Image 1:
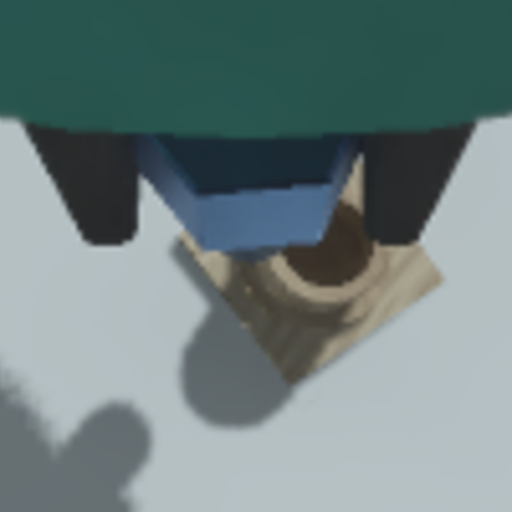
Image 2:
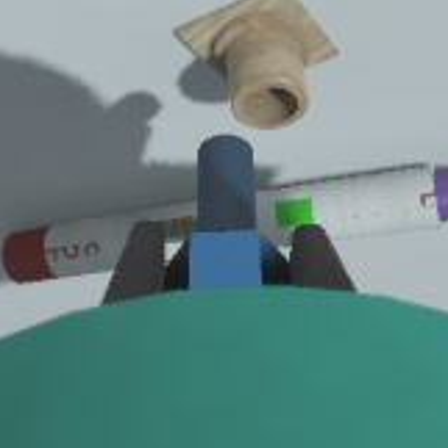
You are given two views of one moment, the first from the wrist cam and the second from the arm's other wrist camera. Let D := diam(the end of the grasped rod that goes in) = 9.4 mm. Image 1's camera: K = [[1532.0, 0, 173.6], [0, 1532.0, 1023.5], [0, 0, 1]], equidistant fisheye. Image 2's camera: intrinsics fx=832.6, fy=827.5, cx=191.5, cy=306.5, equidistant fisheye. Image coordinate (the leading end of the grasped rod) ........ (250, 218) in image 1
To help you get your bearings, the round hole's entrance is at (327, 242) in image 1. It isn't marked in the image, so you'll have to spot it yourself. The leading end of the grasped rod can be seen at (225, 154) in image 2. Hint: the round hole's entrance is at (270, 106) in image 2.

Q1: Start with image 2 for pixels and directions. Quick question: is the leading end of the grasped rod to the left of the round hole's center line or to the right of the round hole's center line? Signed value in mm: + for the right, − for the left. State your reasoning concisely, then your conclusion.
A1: Tip at (225, 154), round hole at (270, 106)
Gap along the axis ≈ 11.7 mm
Pushed straight in, it lands at (221, 102)
Its miss has a component of 48.4 px to the left
Scale that way ≈ 5.65 px/mm
Offset = 48.4 / 5.65 = 8.6 mm
Answer: -8.6
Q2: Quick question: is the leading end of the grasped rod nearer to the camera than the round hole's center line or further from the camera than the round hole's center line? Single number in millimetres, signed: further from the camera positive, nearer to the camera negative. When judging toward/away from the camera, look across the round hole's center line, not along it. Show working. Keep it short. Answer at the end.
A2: Tip at (225, 154), round hole at (270, 106)
Gap along the axis ≈ 11.7 mm
Pushed straight in, it lands at (221, 102)
Its miss has a component of 8.7 px nearer to the camera
Scale that way ≈ 3.69 px/mm
Offset = 8.7 / 3.69 = 2.4 mm
Answer: -2.4
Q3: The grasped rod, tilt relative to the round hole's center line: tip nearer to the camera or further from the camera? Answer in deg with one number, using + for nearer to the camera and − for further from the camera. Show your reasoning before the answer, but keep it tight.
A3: Tip at (225, 154)
20 mm back along its center line: (227, 246)
If it were straight, that would be at (233, 254)
The difference has a component of 8.4 px nearer to the camera
At about 3.39 px/mm, that's 8.4 / 3.39 = 2.5 mm
Its rear end leans asin(2.5 / 20) = 7° that way, so its tip points further from the camera
Answer: -7
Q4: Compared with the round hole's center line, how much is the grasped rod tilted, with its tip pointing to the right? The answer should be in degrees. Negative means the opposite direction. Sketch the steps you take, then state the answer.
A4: Tip at (225, 154)
20 mm back along its center line: (227, 246)
If it were straight, that would be at (233, 254)
The difference has a component of 4.8 px to the left
At about 6.5 px/mm, that's 4.8 / 6.5 = 0.7 mm
Its rear end leans asin(0.7 / 20) = 2° that way, so its tip points to the right
Answer: +2
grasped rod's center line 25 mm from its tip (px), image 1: (250, 151)
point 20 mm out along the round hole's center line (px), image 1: (348, 221)
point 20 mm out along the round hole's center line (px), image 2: (281, 196)
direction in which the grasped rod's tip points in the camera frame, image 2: [0.01, -0.82, 0.57]
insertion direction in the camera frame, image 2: [-0.04, -0.88, 0.47]
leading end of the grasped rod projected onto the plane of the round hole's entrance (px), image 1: (245, 231)
